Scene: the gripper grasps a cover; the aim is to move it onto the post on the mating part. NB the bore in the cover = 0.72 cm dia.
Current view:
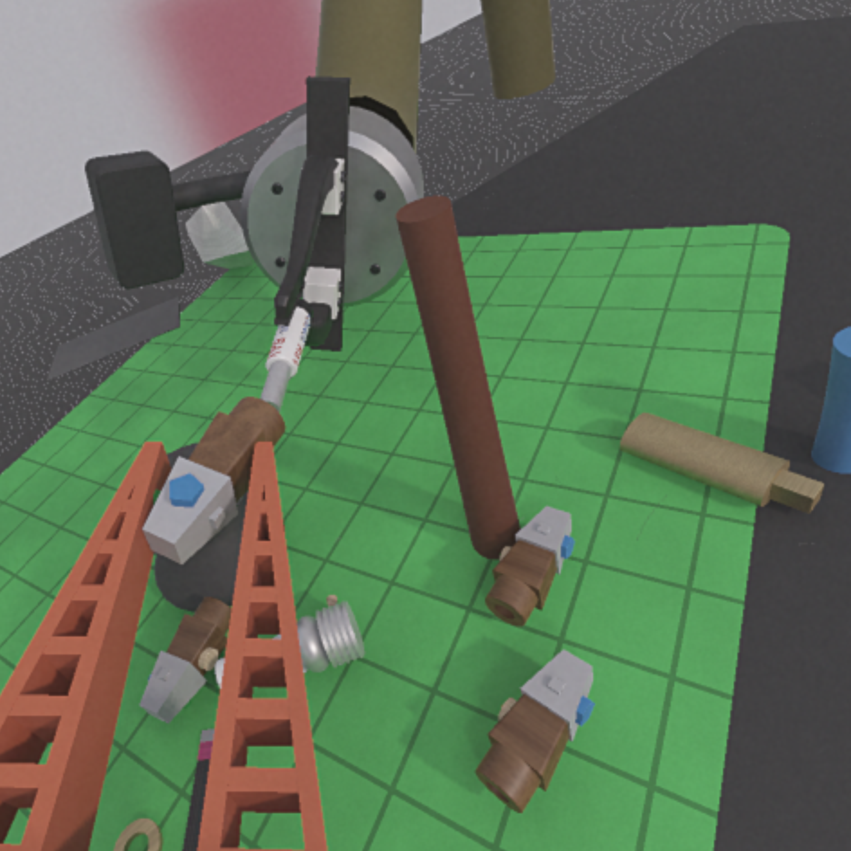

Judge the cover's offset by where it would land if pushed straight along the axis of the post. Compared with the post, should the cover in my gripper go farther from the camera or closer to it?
It should go farther from the camera.
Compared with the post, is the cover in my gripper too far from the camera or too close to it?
It's too close to the camera.
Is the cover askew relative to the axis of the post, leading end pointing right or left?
Right
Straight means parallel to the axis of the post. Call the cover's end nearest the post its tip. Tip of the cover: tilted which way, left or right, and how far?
16.6° to the right
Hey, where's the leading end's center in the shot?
(262, 416)
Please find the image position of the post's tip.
(268, 408)
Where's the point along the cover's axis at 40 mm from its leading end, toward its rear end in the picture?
(174, 530)
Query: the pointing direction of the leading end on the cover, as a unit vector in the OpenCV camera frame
[0.44, -0.66, 0.61]
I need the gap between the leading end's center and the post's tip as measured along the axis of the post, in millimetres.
9 mm
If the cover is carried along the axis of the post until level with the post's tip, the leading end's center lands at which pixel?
(269, 393)
